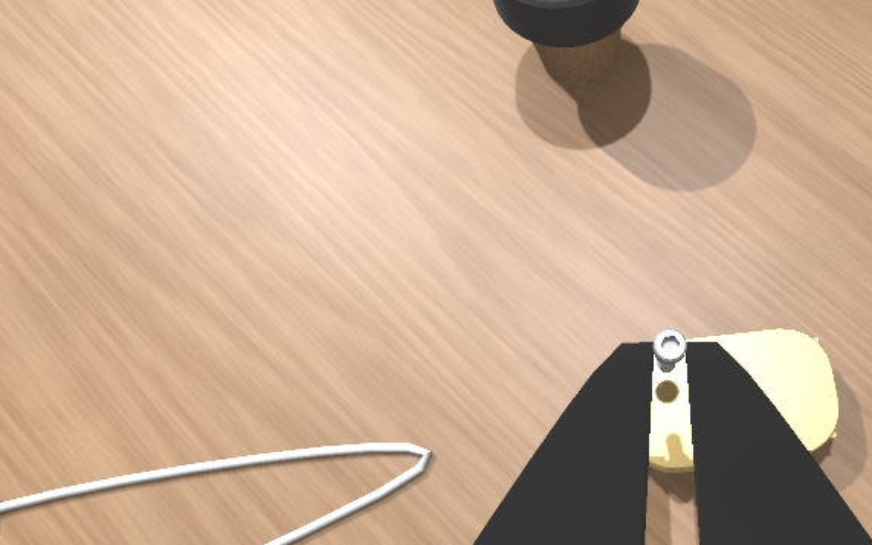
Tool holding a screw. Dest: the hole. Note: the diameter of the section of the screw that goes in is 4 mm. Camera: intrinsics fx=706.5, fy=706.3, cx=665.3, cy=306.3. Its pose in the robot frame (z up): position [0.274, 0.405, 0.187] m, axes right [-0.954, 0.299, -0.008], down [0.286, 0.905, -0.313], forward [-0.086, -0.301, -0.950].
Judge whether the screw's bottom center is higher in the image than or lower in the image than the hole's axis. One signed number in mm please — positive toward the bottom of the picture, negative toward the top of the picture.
0.8
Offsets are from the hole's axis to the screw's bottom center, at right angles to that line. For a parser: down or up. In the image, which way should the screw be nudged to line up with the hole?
up
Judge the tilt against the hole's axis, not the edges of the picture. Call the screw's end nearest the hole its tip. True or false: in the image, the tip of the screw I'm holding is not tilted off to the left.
False
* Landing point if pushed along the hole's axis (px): [667, 394]
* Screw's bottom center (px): [666, 363]
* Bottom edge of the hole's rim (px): [667, 402]
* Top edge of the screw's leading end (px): [666, 354]
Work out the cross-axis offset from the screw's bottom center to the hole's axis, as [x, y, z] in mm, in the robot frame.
[-0.3, -0.7, 0.0]
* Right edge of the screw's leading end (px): [675, 363]
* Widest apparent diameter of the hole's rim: 21 px
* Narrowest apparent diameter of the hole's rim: 21 px
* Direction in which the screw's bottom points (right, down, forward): [-0.04, 0.27, 0.96]
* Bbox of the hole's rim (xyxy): [656, 381, 677, 402]
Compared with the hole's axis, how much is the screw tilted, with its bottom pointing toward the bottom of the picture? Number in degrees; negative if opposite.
-3
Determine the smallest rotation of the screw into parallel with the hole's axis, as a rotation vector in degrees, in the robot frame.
[4, 2, 0]
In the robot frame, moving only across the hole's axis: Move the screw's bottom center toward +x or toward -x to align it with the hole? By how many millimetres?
-x, 0.3 mm
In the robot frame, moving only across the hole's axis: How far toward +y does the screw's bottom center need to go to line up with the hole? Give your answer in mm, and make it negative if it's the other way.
-0.7
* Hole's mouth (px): [667, 391]
